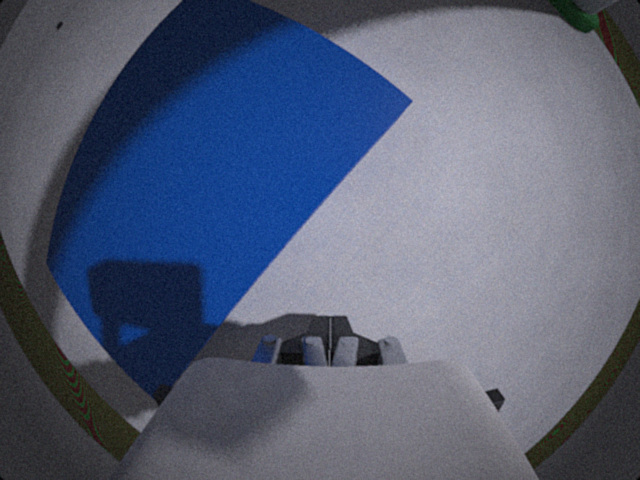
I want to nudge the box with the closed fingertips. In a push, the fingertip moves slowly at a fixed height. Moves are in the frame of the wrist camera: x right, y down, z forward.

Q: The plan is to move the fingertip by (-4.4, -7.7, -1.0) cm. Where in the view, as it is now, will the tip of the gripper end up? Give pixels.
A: (226, 149)

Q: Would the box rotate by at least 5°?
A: Yes.

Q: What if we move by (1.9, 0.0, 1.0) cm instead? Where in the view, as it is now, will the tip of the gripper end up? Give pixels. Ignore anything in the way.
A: (367, 319)

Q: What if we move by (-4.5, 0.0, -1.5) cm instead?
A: (219, 334)

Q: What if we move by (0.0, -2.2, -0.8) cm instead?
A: (332, 280)

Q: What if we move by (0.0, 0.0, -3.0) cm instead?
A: (334, 357)
